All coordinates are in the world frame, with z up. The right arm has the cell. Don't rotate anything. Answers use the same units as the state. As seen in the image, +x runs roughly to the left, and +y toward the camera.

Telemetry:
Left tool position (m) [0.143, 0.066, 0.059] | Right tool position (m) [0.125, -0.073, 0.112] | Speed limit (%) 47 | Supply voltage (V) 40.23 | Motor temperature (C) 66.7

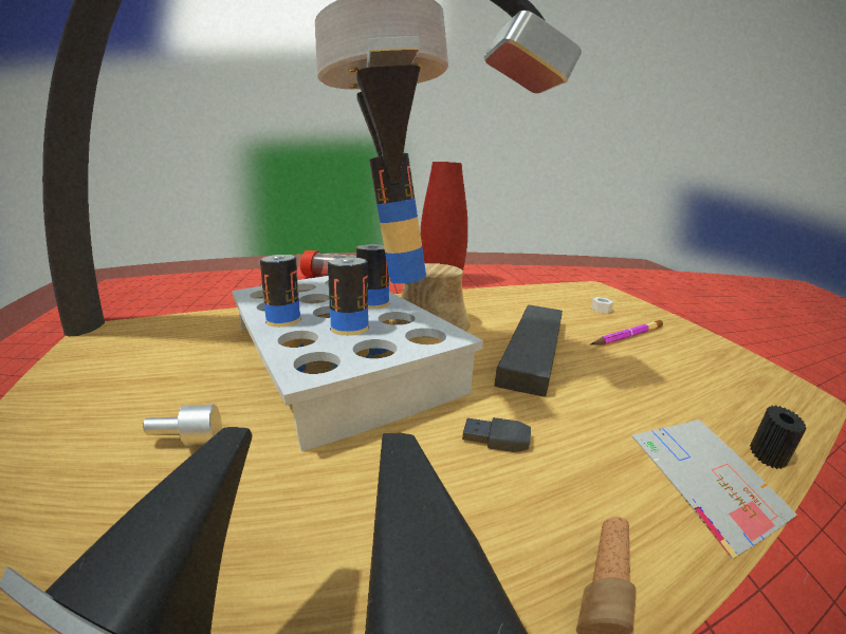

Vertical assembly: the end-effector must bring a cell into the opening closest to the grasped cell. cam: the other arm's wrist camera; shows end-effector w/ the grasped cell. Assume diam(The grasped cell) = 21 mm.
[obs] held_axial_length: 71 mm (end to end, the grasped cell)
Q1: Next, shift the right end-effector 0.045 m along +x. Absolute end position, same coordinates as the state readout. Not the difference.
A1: [0.170, -0.073, 0.112]
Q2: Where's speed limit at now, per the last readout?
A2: 47%
